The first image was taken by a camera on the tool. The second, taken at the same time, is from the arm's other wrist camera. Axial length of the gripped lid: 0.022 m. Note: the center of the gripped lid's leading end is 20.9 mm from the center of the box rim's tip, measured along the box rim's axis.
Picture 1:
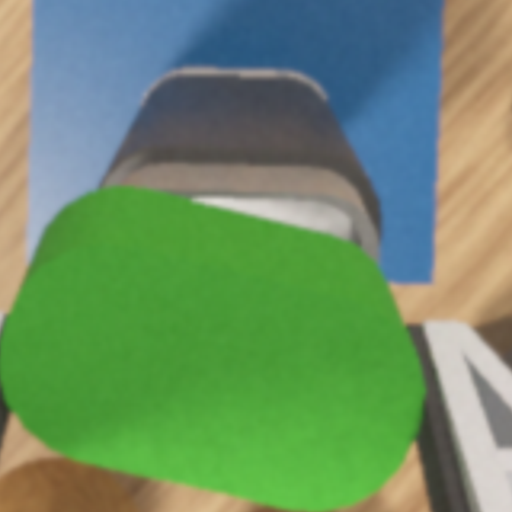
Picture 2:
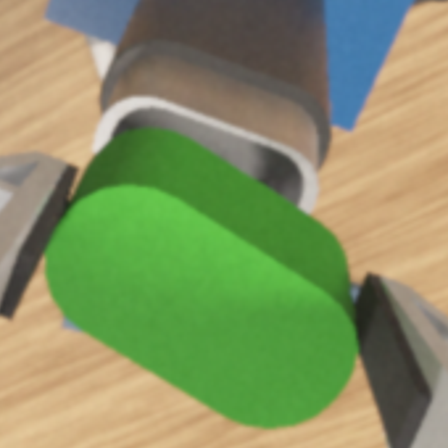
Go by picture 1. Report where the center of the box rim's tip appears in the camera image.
[237, 258]
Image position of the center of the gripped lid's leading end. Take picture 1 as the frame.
[212, 302]
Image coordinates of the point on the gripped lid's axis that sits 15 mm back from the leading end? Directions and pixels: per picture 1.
[212, 353]
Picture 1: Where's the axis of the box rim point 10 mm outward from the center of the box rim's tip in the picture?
[237, 277]
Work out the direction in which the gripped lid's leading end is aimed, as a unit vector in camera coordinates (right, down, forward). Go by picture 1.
[-0.03, -0.13, 0.99]
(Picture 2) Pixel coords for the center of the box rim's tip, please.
[205, 169]
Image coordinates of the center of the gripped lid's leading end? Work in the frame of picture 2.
[213, 239]
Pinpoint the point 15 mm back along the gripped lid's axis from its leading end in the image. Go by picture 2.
[205, 287]
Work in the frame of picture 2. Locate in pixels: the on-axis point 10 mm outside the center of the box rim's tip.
[200, 198]
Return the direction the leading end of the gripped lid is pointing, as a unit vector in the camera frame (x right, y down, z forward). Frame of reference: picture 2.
[0.07, -0.34, 0.94]
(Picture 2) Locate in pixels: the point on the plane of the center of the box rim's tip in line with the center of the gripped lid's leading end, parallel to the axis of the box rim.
[222, 174]
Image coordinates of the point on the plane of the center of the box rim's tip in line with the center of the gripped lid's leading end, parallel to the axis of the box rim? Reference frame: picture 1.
[215, 258]
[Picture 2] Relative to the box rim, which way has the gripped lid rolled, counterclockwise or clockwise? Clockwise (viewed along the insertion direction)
clockwise
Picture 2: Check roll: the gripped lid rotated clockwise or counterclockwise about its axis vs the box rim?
clockwise
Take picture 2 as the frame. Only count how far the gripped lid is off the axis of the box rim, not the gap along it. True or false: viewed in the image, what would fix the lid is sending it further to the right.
False
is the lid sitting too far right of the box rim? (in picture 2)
yes
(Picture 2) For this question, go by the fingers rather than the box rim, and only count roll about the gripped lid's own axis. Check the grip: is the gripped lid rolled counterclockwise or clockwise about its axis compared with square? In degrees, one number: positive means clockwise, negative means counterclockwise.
+13
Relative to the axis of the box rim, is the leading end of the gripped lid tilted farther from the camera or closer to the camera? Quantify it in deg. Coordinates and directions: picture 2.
5° farther
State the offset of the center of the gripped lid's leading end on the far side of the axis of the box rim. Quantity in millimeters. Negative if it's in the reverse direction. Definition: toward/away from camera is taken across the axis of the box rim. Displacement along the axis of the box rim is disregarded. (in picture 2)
+0.5
